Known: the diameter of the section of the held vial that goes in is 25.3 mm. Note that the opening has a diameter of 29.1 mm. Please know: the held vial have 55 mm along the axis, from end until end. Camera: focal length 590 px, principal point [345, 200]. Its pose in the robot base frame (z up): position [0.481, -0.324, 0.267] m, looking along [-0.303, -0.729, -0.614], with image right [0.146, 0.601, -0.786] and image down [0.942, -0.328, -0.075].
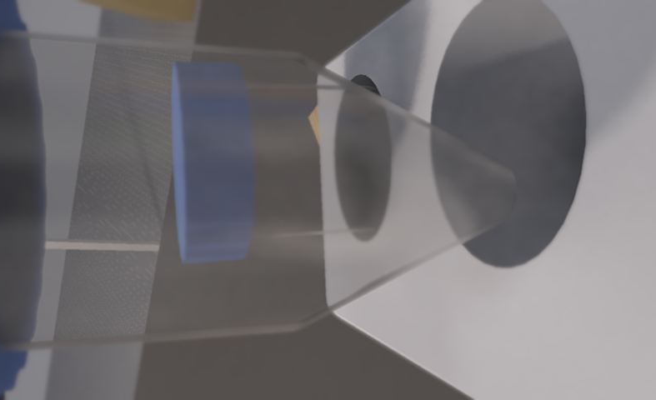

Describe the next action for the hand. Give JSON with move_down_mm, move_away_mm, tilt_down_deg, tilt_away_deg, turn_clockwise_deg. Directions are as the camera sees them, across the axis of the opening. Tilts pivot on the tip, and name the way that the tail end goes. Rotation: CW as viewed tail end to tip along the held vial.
{"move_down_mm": -6.3, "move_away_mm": 1.7, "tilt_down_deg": 2, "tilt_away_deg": 0, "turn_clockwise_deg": 0}
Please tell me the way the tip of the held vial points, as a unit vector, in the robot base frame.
[0.04, 0.34, -0.94]
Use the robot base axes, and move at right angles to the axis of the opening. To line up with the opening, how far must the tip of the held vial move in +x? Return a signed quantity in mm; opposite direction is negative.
-6
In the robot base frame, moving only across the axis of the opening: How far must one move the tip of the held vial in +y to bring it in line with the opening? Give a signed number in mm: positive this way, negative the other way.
+1
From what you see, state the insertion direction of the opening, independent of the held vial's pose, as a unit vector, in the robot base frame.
[0.00, 0.35, -0.94]
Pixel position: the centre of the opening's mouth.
[491, 133]
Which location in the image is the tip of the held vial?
[499, 192]
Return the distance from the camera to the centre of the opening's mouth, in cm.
6.6 cm
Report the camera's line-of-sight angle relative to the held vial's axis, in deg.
56.9°
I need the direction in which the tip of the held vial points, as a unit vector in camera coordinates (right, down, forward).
[0.95, 0.00, 0.32]
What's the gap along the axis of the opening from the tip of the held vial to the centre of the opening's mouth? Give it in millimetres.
0 mm
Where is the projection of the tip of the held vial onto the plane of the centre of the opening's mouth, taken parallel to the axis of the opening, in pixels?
[501, 192]
